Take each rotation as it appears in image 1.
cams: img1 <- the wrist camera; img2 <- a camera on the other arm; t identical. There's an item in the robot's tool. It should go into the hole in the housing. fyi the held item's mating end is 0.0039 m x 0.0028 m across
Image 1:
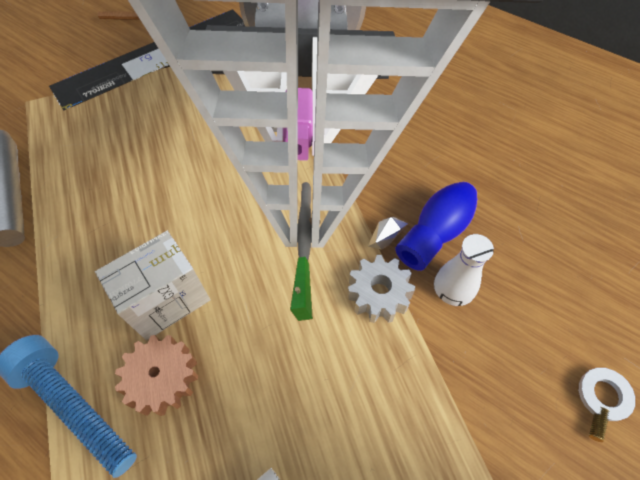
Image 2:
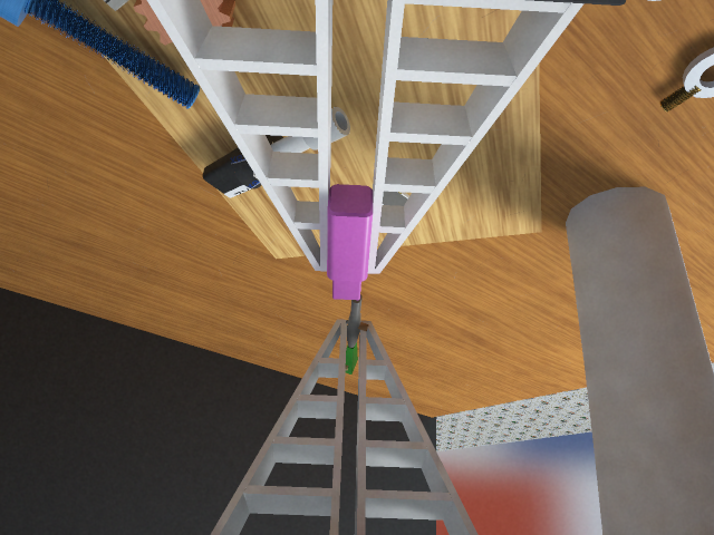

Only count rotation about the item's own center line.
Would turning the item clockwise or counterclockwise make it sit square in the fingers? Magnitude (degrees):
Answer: 18° clockwise
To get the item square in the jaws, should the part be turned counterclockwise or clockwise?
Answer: Clockwise
